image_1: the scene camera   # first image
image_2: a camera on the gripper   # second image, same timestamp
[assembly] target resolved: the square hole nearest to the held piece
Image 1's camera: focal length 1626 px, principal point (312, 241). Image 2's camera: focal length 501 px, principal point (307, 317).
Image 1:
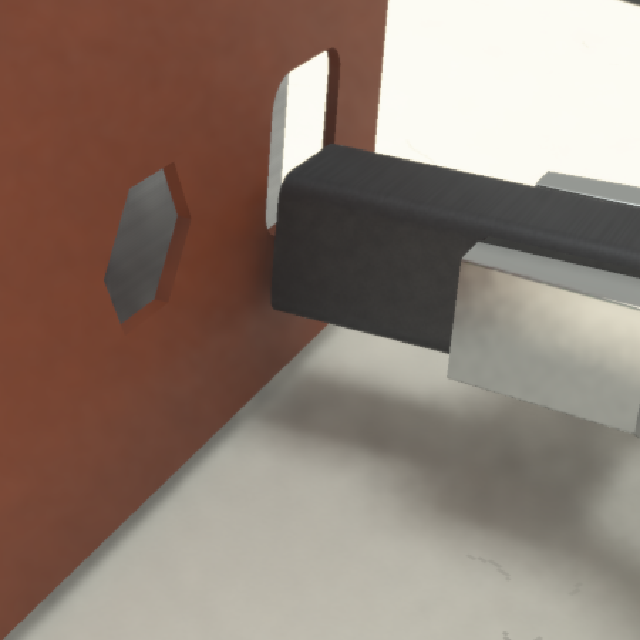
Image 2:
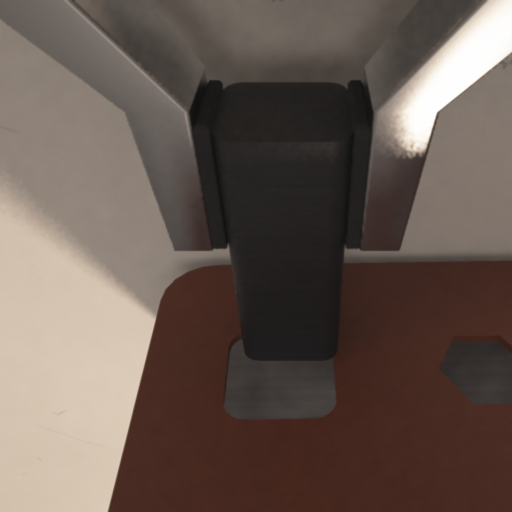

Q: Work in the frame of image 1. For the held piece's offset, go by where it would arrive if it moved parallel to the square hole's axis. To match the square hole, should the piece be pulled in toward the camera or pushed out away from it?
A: Pulled in
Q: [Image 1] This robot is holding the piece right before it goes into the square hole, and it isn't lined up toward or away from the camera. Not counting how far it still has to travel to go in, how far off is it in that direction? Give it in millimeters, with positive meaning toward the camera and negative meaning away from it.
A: -2.0 mm
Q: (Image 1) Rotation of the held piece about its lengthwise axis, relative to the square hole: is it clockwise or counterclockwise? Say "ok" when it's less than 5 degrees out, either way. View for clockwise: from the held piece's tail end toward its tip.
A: ok
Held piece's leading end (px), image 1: (304, 225)
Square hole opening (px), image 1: (304, 140)
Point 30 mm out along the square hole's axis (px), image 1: (535, 189)
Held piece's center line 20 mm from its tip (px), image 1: (454, 260)
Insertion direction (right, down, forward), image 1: [-0.91, -0.22, 0.34]
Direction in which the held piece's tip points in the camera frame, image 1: [-0.91, -0.22, 0.34]
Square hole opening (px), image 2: (280, 371)
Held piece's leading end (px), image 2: (291, 325)
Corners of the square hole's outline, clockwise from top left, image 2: (230, 331), (331, 329), (338, 417), (220, 420)
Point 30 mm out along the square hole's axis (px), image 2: (272, 249)
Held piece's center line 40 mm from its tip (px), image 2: (285, 140)
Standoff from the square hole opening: 1.7 mm
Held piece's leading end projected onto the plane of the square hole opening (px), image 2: (291, 330)
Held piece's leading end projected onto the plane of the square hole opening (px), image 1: (291, 222)
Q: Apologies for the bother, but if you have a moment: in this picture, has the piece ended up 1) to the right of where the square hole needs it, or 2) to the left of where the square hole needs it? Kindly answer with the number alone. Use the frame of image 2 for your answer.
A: 1
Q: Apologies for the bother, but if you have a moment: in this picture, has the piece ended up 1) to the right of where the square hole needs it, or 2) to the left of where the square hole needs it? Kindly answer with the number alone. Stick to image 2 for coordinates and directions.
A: 1
